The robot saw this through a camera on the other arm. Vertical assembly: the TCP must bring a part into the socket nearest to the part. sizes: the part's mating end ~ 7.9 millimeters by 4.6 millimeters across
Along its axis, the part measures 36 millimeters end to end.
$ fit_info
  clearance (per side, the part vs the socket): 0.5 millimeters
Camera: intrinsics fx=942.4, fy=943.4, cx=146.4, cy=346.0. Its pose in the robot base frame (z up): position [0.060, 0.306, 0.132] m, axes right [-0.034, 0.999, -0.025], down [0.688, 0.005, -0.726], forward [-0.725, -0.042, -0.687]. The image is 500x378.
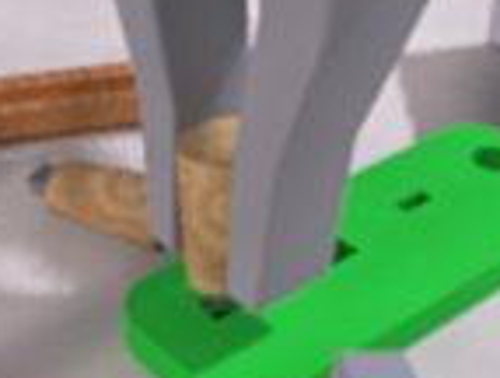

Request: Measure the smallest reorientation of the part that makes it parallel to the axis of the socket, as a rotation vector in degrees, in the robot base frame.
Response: [0, 0, 0]
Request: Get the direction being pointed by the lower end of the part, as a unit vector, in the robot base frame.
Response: [-0.01, 0.00, -1.00]
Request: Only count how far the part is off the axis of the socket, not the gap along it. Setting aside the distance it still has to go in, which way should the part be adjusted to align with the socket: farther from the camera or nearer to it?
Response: Farther
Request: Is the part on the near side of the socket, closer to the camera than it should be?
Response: Yes
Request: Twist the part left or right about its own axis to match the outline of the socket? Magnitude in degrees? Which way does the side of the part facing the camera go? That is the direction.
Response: Hard to tell from this view: probably between 1° right and 33° right. A closer look or another angle would help.
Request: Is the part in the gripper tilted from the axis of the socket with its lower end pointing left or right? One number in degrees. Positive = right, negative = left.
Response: 0
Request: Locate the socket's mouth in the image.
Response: (224, 302)
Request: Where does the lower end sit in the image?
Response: (225, 302)
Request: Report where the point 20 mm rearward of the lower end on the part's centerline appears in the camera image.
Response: (229, 219)
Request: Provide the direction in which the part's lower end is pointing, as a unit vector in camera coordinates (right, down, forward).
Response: [0.02, 0.72, 0.69]
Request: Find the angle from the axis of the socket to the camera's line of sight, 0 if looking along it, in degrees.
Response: 49
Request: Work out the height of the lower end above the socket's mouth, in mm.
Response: 1.3
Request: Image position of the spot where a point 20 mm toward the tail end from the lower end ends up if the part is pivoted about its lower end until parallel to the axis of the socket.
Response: (228, 219)
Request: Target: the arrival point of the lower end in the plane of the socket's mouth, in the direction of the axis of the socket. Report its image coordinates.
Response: (225, 307)
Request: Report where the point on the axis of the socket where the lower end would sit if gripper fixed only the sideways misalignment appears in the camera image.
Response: (224, 297)
